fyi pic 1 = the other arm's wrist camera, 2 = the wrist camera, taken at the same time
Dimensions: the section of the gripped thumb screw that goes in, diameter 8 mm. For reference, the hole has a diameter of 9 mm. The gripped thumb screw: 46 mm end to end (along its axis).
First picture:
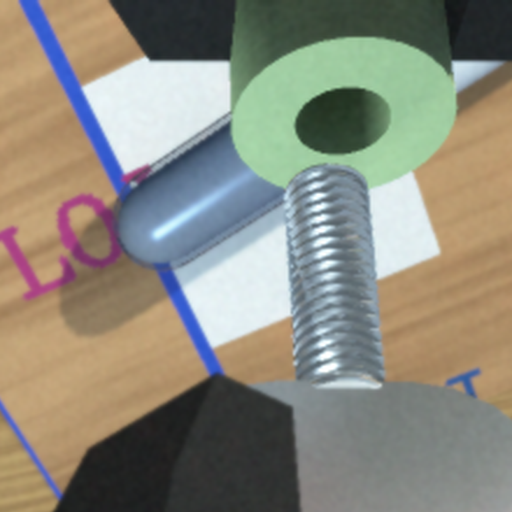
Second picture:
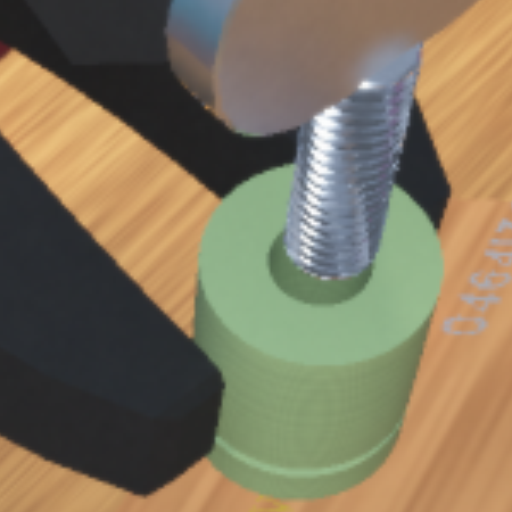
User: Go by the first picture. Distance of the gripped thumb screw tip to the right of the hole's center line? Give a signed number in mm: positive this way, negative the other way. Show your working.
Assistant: Leading end at (325, 189), hole at (342, 122)
Gap along the axis ≈ 6.2 mm
Pushed straight in, it lands at (322, 137)
Its miss has a component of 21.9 px to the left
Scale that way ≈ 10.72 px/mm
Offset = 21.9 / 10.72 = 2.0 mm
=> -2.0
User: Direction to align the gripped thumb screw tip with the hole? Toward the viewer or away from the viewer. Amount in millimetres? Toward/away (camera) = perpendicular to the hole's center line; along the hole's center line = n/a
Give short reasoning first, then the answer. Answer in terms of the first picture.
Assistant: The first picture: leading end at (325, 189), hole at (342, 122)
The second picture: leading end at (331, 242), hole at (320, 261)
Let g be the gap along the axis, d the offset away from the first picture's camera, and s the offset to the right in the first picture
s ≈ -2.0 mm
In the first picture it looks 5.7 mm out along the axis: 0.75 g + 0.66 d + 0.01 s = 5.7
In the second picture it looks 1.6 mm out along the axis: 0.6 g - 0.36 d + 0.71 s = 1.6
Solving: g = 6.1 mm, d = 1.8 mm
=> Toward, 1.8 mm
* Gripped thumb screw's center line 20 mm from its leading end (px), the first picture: (339, 372)
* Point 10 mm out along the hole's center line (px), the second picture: (334, 186)
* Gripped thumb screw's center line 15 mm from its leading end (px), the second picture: (354, 118)
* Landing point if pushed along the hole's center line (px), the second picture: (323, 287)
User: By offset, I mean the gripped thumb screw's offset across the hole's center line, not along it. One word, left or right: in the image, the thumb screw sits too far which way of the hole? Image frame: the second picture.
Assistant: right
